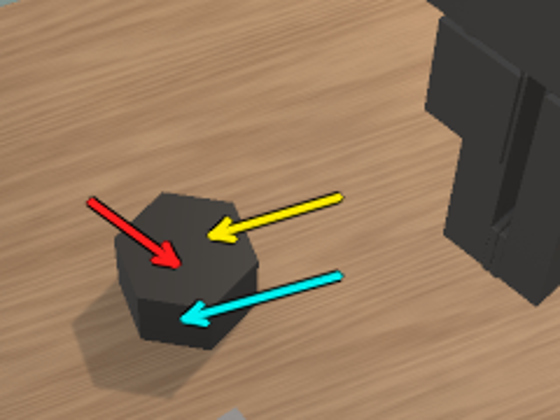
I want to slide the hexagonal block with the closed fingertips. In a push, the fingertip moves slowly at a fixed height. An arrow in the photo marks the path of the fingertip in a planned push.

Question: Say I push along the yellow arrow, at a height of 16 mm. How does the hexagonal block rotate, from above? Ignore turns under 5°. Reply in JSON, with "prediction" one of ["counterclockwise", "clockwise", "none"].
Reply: {"prediction": "counterclockwise"}
